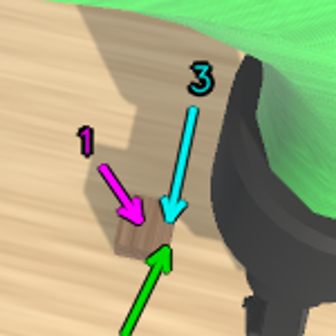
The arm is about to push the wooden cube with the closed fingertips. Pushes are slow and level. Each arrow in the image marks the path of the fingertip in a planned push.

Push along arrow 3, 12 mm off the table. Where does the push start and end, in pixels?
From (193, 109) to (169, 219)

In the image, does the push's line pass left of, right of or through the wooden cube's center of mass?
Right of it

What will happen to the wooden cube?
It slides, and turns clockwise by about 20° (seen from above).
